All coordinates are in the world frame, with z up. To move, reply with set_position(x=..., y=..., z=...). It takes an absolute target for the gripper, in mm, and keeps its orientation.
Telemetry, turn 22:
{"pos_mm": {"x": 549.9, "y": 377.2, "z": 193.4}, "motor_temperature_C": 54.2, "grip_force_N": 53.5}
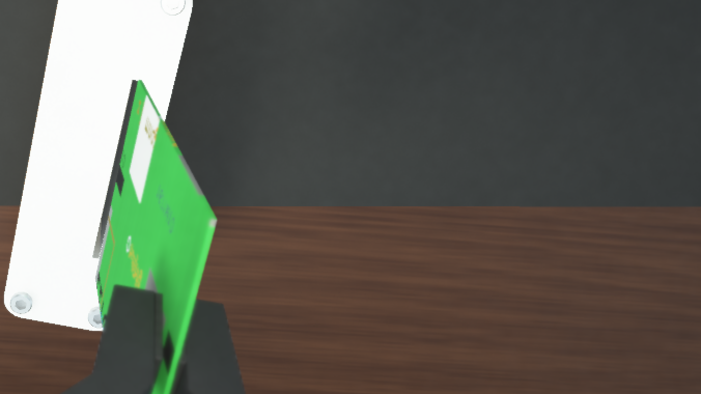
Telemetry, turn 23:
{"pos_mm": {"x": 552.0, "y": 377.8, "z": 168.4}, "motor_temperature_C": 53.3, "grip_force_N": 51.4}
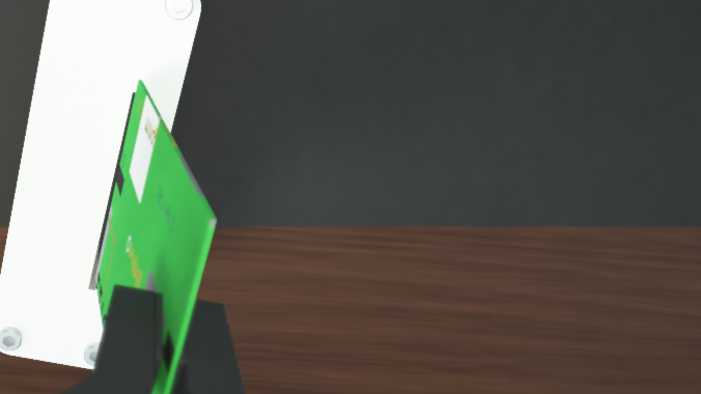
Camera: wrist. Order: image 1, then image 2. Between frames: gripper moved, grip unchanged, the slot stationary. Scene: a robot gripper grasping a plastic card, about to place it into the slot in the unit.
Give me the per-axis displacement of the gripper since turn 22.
{"x": 2.1, "y": 0.6, "z": -25.0}

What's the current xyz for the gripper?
{"x": 552.0, "y": 377.8, "z": 168.4}

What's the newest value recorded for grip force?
51.4 N

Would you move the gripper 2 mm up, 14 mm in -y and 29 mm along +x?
set_position(x=581.0, y=363.8, z=170.4)
